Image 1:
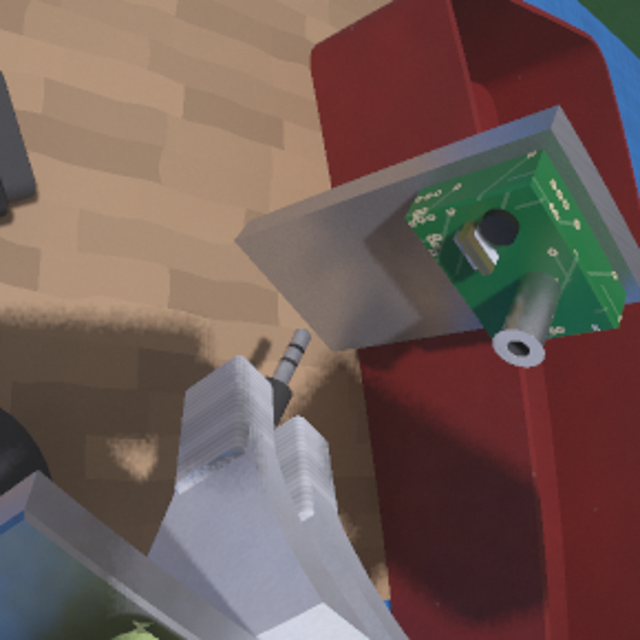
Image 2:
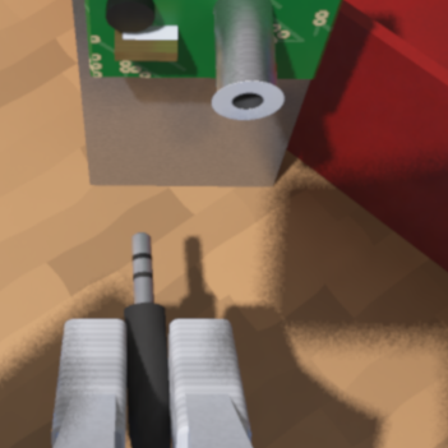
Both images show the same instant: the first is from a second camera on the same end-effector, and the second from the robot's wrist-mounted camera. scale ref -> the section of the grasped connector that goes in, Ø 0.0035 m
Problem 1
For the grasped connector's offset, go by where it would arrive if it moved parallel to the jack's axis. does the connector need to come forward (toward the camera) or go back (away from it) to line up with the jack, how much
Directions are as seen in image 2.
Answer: forward, 41.0 mm
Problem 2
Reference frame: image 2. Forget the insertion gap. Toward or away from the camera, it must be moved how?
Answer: Toward the camera
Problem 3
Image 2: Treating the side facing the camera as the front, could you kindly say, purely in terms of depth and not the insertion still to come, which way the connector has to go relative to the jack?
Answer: Toward the front
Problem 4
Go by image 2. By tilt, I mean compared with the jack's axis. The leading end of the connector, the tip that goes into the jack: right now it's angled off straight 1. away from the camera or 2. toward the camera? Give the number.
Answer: 1
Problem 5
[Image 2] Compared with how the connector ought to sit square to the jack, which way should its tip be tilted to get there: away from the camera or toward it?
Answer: Toward it
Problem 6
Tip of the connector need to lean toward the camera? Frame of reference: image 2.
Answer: Yes
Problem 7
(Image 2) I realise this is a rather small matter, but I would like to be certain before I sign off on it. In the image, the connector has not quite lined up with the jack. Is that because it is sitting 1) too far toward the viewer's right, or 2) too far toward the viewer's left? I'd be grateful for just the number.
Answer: 2
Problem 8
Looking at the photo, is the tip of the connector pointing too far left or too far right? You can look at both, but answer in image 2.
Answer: It's pointing too far left.
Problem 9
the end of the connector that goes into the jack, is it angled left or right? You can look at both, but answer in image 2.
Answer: left
